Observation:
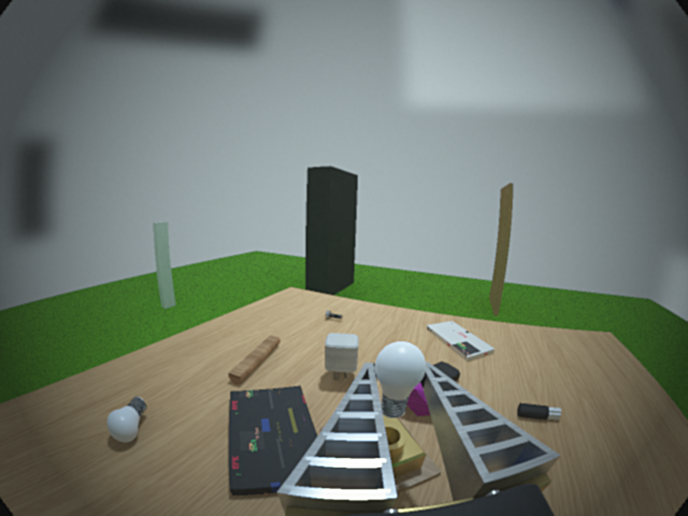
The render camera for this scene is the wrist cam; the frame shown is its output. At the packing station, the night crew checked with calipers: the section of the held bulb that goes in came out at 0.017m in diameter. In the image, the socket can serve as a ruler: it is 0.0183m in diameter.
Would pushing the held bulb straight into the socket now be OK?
Yes. It's lined up and straight, so push it straight in.
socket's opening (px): (387, 435)
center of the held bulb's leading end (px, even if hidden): (392, 410)
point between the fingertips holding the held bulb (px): (396, 368)
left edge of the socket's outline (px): (374, 433)
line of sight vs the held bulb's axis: 47°
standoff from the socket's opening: 26 mm
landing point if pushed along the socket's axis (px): (387, 435)
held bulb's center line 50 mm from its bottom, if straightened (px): (403, 345)
